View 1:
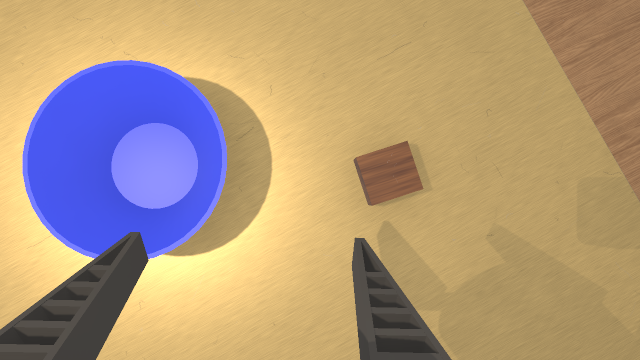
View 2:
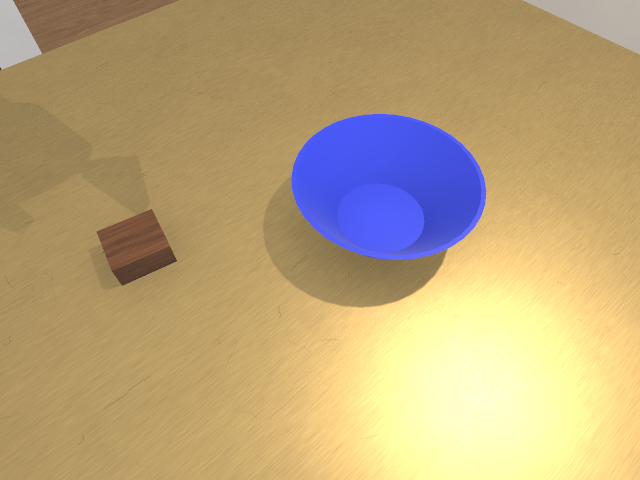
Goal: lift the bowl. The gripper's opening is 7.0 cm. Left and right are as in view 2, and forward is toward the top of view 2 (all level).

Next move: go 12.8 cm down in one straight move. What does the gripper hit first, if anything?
Nothing
